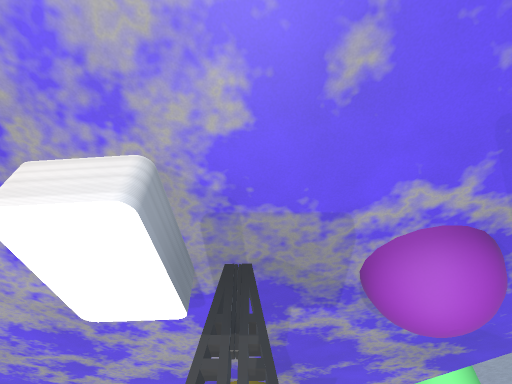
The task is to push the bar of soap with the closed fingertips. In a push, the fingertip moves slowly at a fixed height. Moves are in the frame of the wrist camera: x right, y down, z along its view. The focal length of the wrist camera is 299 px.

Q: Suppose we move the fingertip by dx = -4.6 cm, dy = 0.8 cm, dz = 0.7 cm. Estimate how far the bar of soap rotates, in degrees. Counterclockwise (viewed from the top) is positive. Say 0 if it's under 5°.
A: -30

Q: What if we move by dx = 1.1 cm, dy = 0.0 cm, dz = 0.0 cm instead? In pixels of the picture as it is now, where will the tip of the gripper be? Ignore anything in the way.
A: (262, 269)
